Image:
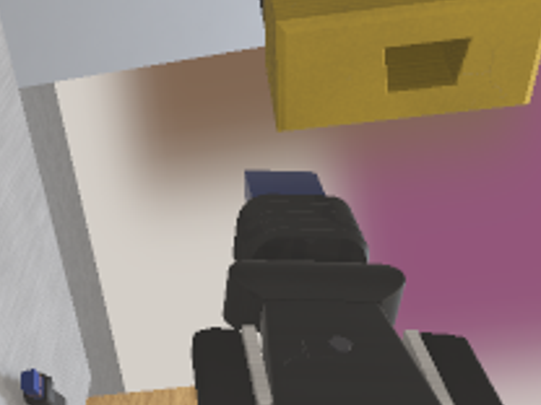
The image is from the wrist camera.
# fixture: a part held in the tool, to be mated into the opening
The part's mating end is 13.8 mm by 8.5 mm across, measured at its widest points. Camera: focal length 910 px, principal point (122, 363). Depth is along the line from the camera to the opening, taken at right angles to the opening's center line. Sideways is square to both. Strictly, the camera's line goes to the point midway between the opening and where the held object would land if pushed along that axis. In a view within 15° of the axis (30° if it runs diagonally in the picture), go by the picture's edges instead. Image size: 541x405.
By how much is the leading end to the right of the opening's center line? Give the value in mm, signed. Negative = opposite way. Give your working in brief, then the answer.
Leading end at (276, 190), opening at (424, 67)
Gap along the axis ≈ 8.8 mm
Pushed straight in, it lands at (271, 161)
Its miss has a component of 170.8 px to the left
Scale that way ≈ 5.48 px/mm
Offset = 170.8 / 5.48 = 31.2 mm
=> -31.2
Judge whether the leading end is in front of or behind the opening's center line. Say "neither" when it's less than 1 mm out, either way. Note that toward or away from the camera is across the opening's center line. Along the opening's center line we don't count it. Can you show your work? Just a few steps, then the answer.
Leading end at (276, 190), opening at (424, 67)
Gap along the axis ≈ 8.8 mm
Pushed straight in, it lands at (271, 161)
Its miss has a component of 44.9 px away from the viewer
Scale that way ≈ 4.18 px/mm
Offset = 44.9 / 4.18 = 10.7 mm
=> behind
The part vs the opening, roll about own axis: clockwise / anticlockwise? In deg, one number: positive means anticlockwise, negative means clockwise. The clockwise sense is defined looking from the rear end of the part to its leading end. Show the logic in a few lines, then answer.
Across its leading end, its midline runs from (243, 189) to (309, 191)
Matched to the opening, that would run from (243, 194) to (309, 185)
So it's rolled about 10° clockwise
=> -10
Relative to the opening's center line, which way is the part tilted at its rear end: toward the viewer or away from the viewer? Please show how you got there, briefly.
Leading end at (276, 190)
50 mm back along its center line: (326, 337)
If it were straight, that would be at (308, 398)
The difference has a component of 46.9 px toward the viewer
At about 3.94 px/mm, that's 46.9 / 3.94 = 11.9 mm
Its rear end leans asin(11.9 / 50) = 14° that way, so its leading end points away from the viewer
=> toward
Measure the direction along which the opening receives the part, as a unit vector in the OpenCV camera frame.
[0.00, -0.78, 0.62]
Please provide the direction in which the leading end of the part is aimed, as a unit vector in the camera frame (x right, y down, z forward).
[-0.01, -0.59, 0.80]
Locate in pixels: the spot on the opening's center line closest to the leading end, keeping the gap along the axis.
(435, 96)
